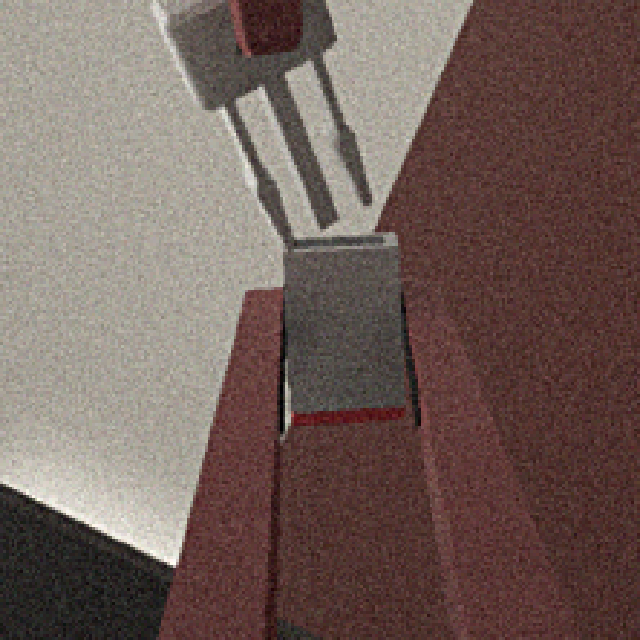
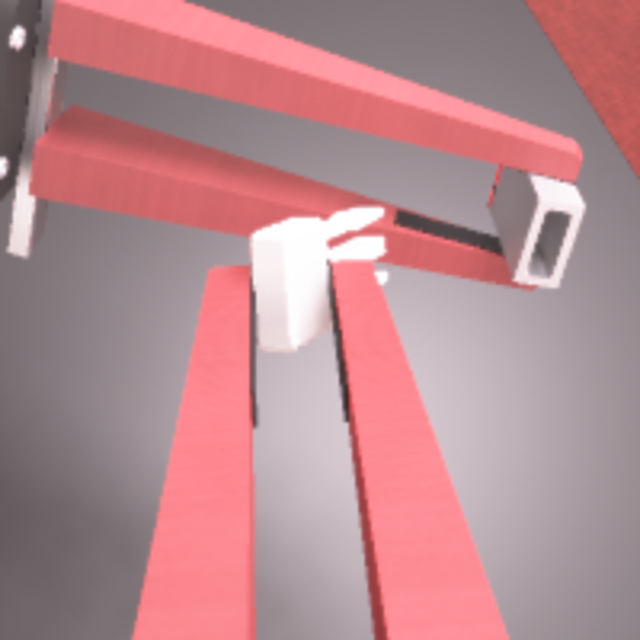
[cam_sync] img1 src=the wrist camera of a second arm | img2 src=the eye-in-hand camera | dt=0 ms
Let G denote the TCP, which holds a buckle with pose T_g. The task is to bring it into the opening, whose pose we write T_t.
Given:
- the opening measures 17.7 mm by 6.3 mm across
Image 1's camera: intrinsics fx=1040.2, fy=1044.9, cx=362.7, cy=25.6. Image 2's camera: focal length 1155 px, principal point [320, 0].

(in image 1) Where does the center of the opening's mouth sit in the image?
[340, 242]
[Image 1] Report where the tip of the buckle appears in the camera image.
[324, 217]
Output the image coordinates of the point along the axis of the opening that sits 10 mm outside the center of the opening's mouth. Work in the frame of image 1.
[337, 190]
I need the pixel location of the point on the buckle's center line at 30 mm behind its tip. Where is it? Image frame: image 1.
[264, 67]
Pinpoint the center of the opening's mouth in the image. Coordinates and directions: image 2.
[548, 244]
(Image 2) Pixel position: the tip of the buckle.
[373, 244]
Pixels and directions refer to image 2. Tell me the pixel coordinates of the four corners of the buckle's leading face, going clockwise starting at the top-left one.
[359, 207], [382, 207], [387, 280], [364, 280]
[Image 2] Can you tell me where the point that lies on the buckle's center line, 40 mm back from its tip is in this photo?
[286, 286]
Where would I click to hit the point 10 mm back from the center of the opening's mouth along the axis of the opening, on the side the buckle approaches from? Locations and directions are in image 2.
[559, 270]
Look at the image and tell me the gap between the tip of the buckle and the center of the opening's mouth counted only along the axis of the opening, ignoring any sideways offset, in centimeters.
1.54 cm
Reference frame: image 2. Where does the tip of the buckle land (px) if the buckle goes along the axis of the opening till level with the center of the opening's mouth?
[367, 204]
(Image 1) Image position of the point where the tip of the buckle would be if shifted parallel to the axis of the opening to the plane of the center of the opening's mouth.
[328, 317]
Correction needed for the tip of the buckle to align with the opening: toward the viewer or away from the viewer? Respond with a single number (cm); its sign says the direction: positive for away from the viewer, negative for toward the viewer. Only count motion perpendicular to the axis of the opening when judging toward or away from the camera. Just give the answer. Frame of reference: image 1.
4.26
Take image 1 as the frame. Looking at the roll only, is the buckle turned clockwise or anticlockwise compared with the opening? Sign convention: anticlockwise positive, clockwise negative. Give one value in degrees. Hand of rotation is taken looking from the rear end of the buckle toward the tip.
21
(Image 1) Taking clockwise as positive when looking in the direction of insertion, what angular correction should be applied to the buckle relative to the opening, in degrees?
21°
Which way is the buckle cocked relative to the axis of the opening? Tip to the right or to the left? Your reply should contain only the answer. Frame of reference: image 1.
Right
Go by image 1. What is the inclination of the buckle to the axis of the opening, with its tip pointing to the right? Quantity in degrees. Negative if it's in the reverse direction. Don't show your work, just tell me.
13
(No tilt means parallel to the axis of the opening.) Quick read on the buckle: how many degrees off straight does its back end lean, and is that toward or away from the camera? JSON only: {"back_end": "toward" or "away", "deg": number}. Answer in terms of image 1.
{"back_end": "toward", "deg": 33}
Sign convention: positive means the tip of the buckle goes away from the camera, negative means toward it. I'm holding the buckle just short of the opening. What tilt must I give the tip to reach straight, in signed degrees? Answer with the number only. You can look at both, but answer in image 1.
-33
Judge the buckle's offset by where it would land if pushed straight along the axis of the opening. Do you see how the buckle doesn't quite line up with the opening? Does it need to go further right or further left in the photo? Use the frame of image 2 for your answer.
It needs to go further right.
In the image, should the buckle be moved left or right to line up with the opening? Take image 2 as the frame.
Right
